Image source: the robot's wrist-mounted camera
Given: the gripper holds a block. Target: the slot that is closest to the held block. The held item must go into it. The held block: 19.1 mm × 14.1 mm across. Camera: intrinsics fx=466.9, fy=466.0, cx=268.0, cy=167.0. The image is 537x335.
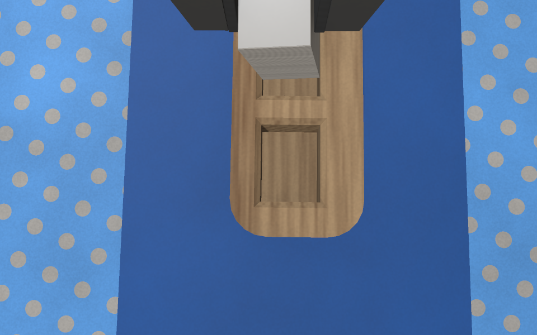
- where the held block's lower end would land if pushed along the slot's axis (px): (289, 58)
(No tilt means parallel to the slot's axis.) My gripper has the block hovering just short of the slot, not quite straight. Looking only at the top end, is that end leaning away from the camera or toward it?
Toward the camera.
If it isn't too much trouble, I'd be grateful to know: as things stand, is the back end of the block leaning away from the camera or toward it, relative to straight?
Toward
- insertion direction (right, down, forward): [0.01, 0.12, 0.99]
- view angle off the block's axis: 18.5°
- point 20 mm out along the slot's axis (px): (294, 26)
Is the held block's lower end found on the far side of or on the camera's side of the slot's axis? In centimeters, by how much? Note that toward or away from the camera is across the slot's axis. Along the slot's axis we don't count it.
0.05 cm to the camera's side
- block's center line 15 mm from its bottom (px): (282, 19)
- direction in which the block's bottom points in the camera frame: [0.17, 0.03, 0.98]
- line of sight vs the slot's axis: 20.2°
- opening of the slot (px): (291, 57)
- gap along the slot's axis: 1.27 cm
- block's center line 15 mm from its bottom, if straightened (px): (293, 13)
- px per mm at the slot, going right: 3.6
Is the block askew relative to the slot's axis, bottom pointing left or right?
right
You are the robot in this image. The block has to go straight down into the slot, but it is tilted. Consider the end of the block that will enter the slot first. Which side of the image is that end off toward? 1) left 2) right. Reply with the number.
2
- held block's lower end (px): (291, 40)
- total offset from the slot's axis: 0.07 cm
